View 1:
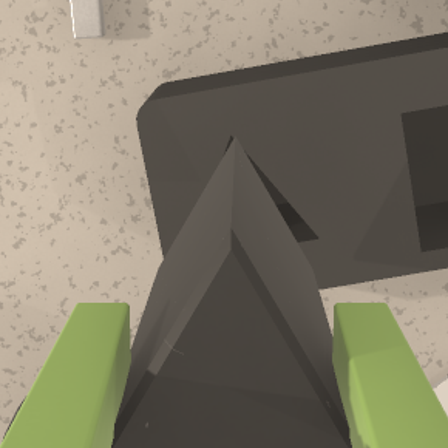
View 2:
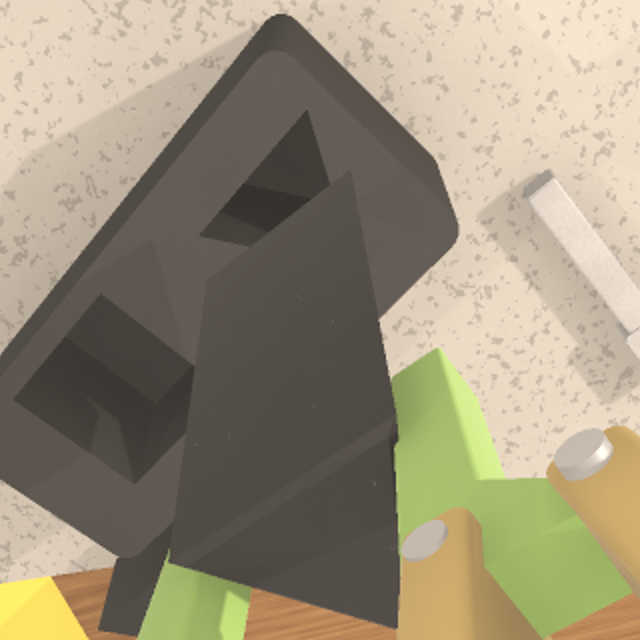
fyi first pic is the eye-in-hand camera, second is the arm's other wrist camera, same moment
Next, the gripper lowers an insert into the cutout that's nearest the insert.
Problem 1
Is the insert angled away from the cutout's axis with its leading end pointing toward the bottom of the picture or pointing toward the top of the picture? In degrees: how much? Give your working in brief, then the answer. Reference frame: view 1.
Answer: Leading end at (235, 223)
50 mm back along its center line: (233, 293)
If it were straight, that would be at (235, 304)
The difference has a component of 10.7 px toward the top of the picture
At about 5.85 px/mm, that's 10.7 / 5.85 = 1.8 mm
Its rear end leans asin(1.8 / 50) = 2° that way, so its leading end points toward the bottom of the picture
Answer: 2° down
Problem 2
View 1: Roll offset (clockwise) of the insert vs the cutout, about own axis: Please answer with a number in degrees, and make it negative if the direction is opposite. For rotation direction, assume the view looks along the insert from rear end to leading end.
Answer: 10
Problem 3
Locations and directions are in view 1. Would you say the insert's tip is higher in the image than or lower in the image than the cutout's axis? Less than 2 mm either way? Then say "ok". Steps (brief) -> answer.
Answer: Leading end at (235, 223), cutout at (245, 212)
Gap along the axis ≈ 27.0 mm
Pushed straight in, it lands at (235, 195)
Its miss has a component of 17.1 px toward the top of the picture
Scale that way ≈ 3.86 px/mm
Offset = 17.1 / 3.86 = 4.4 mm
Answer: higher
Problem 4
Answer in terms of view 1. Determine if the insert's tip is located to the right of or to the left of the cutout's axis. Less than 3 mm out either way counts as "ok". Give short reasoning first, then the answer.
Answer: Leading end at (235, 223), cutout at (245, 212)
Gap along the axis ≈ 27.0 mm
Pushed straight in, it lands at (235, 195)
Its miss has a component of 9.7 px to the left
Scale that way ≈ 3.97 px/mm
Offset = 9.7 / 3.97 = 2.4 mm
Answer: ok
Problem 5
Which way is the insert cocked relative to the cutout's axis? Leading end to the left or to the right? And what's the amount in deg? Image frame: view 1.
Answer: 0°
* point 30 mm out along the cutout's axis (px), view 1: (246, 246)
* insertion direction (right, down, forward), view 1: [0.00, -0.17, 0.99]
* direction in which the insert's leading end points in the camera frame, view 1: [0.01, -0.13, 0.99]
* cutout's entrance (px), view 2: (287, 207)
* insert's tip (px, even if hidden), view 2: (308, 263)
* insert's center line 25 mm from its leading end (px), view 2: (312, 321)
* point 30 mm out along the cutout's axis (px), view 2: (283, 259)
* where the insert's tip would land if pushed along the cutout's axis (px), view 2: (308, 216)
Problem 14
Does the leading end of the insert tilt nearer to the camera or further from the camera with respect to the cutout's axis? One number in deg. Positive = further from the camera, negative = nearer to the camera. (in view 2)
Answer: -1
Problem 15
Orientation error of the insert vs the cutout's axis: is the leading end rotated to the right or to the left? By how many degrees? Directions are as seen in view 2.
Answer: 2° left
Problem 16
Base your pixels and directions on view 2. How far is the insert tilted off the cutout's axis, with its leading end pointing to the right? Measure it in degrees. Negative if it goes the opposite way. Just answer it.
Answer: -2
